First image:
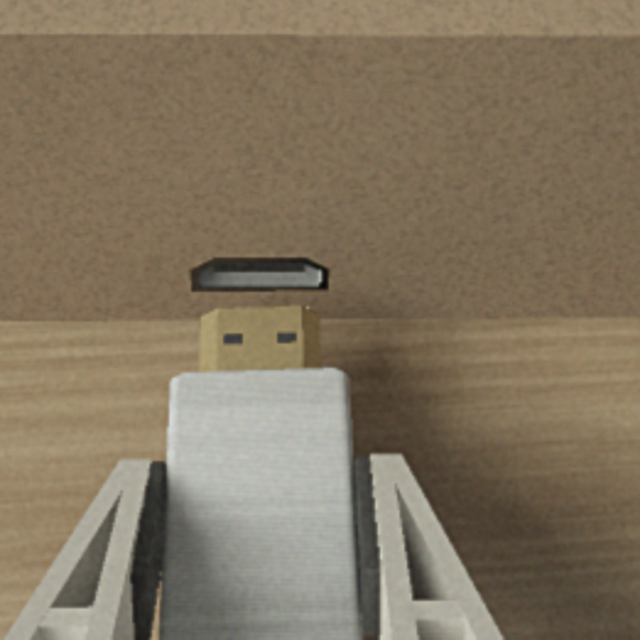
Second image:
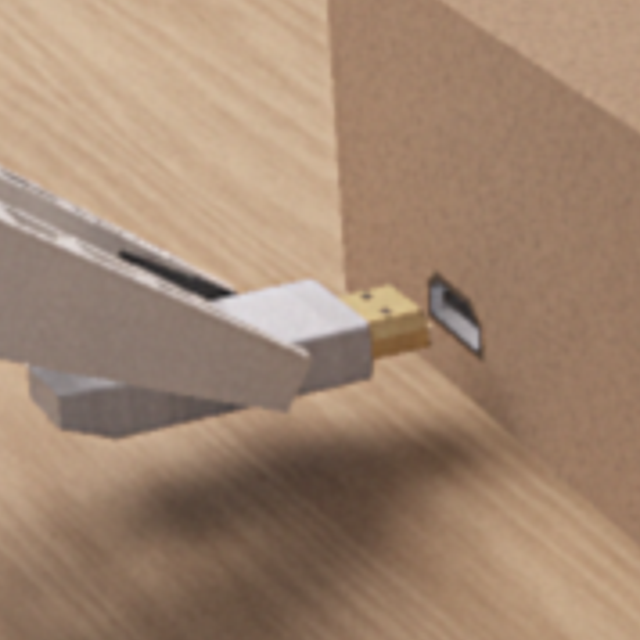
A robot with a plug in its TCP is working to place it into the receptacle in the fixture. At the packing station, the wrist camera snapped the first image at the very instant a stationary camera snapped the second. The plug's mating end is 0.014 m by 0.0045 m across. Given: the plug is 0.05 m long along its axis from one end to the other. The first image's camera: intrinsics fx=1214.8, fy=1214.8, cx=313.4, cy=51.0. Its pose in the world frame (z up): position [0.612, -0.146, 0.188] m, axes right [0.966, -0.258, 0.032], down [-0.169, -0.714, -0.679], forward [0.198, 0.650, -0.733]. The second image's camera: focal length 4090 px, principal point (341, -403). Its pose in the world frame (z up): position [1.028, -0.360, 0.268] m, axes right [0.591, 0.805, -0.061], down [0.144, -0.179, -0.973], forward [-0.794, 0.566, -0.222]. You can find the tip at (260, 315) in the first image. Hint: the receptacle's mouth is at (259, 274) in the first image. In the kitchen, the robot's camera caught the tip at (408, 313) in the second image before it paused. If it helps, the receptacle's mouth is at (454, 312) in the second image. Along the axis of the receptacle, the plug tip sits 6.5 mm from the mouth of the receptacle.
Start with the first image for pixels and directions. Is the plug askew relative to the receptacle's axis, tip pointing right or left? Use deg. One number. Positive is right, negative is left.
0

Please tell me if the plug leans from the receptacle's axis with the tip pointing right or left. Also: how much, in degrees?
0°

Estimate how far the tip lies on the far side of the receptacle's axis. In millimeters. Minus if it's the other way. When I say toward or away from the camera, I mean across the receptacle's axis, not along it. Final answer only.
-1.3

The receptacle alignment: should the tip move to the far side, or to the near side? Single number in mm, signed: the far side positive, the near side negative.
1.3

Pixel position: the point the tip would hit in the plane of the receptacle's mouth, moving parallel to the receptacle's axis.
(260, 268)

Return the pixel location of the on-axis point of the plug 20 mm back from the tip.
(261, 479)

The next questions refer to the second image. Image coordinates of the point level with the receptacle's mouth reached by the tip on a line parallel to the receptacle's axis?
(454, 303)

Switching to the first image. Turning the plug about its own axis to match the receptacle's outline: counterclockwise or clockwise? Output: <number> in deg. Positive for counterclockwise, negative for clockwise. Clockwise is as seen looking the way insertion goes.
-2

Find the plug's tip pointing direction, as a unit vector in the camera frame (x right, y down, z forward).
[-0.03, -0.74, 0.68]
